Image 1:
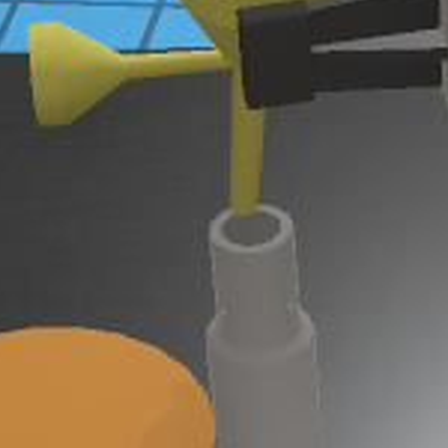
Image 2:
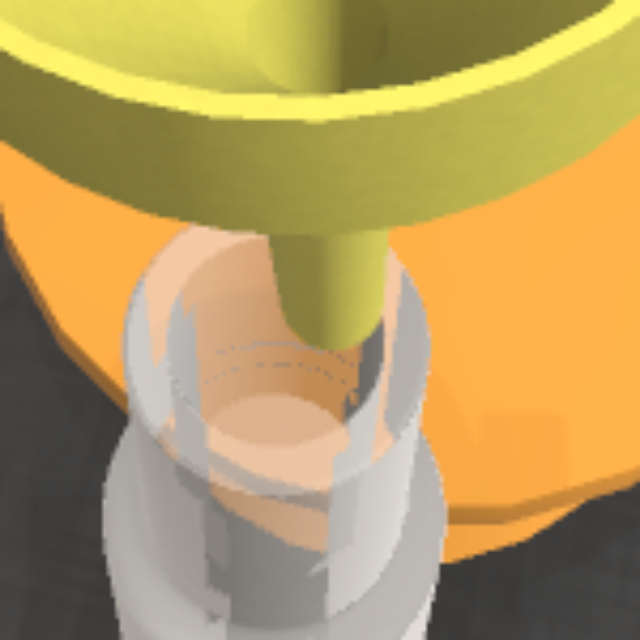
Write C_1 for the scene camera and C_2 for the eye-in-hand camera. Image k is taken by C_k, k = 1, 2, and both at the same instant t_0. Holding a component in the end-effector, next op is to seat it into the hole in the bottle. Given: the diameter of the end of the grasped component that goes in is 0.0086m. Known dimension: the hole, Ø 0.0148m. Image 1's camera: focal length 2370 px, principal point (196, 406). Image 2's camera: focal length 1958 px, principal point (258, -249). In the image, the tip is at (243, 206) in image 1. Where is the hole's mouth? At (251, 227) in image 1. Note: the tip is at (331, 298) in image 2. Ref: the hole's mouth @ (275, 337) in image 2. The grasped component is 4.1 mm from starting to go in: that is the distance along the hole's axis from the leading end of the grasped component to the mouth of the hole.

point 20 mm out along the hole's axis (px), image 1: (245, 161)
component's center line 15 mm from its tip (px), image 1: (246, 157)
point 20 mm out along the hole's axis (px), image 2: (277, 201)
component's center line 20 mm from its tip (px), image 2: (325, 188)
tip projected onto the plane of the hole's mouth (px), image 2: (330, 324)
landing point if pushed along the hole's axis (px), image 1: (244, 220)
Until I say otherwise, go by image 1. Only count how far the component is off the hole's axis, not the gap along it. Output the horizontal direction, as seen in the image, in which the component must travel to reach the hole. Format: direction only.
right
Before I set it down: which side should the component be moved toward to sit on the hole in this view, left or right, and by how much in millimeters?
Right, 1.4 millimeters
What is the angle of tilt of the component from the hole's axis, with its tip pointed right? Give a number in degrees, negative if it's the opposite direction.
-6
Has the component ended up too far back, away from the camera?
Yes
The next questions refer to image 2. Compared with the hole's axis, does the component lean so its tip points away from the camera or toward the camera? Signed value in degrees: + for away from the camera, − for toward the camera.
+6
